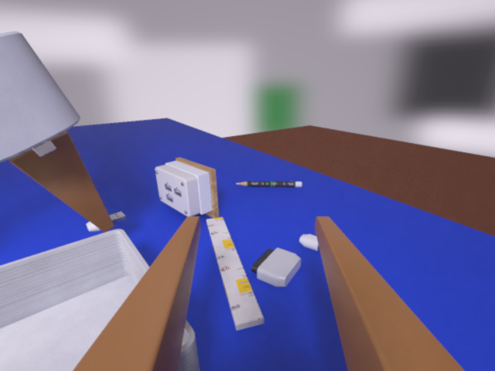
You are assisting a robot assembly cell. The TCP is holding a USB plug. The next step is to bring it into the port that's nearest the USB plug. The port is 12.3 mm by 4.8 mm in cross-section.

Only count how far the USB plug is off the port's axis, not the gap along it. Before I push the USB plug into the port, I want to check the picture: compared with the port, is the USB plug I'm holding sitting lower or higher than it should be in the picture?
lower
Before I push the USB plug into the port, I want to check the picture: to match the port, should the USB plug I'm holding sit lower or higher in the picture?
higher
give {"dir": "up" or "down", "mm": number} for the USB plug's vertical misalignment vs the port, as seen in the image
{"dir": "down", "mm": 4.6}
